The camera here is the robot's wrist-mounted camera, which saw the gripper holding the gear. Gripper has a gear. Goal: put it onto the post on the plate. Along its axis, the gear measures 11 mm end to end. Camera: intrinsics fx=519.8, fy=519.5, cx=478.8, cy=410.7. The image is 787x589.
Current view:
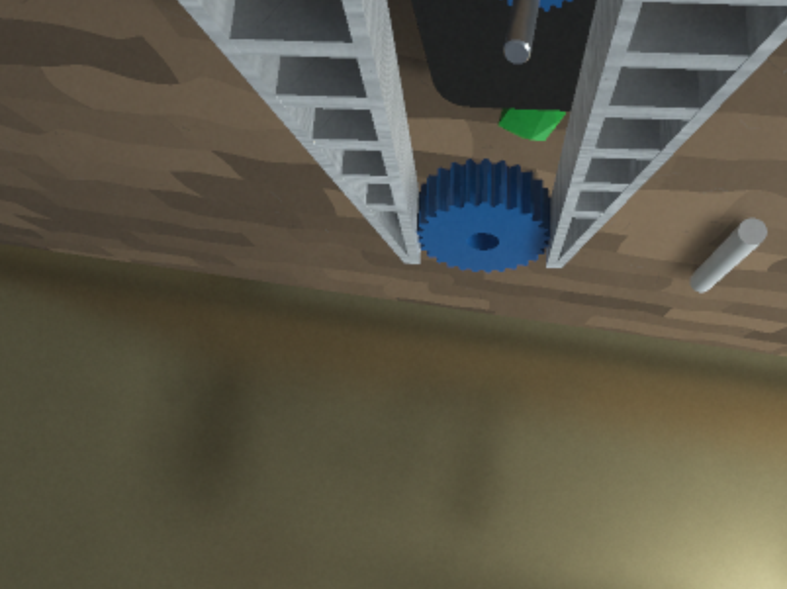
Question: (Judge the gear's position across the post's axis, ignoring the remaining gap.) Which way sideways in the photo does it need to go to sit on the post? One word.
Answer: right

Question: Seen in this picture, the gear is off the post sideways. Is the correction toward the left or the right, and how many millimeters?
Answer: Toward the right, 1.3 mm

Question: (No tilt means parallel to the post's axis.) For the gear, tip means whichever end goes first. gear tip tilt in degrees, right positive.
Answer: -8

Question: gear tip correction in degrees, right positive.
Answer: 8

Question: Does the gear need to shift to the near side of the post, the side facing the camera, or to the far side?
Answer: near
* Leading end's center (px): x=484, y=202
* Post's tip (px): x=516, y=53
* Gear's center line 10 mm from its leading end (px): x=483, y=239
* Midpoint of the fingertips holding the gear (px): x=483, y=240
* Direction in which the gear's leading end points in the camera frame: [0.03, -0.98, 0.20]
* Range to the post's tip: 15.9 cm
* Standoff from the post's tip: 38.6 mm
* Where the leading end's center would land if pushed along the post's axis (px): x=508, y=71
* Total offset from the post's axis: 6.1 mm
